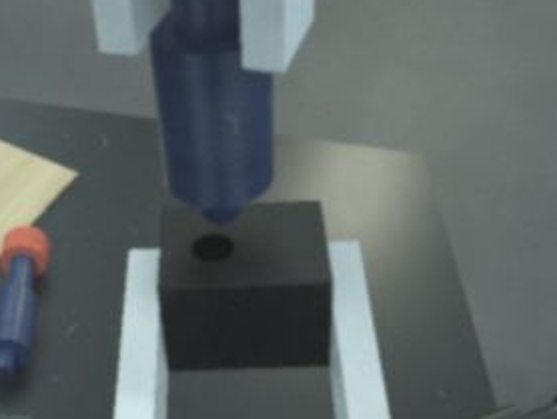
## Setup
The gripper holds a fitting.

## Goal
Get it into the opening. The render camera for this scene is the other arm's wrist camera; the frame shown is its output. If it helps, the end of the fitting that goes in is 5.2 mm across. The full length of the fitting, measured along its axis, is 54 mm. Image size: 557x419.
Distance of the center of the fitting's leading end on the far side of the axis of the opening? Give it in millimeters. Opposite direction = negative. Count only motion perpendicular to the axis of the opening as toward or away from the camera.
+2.9
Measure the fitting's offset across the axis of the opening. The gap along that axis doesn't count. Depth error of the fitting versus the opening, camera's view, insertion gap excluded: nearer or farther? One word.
farther
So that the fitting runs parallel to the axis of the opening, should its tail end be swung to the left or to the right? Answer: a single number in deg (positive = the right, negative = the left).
0
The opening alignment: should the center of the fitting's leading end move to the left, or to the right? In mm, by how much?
Left, 1.4 mm
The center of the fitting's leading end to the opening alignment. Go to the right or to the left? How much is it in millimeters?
Left, 1.4 mm
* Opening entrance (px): (212, 247)
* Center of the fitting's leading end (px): (220, 212)
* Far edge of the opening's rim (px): (211, 233)
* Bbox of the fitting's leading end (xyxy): [201, 201, 240, 224]
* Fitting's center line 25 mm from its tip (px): (211, 44)
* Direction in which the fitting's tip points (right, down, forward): [0.07, 0.78, 0.62]
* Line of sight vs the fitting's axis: 52°
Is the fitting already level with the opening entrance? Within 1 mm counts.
No
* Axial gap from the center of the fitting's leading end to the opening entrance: 3.6 mm
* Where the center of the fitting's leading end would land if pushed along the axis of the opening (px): (222, 233)
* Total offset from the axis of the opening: 3.2 mm
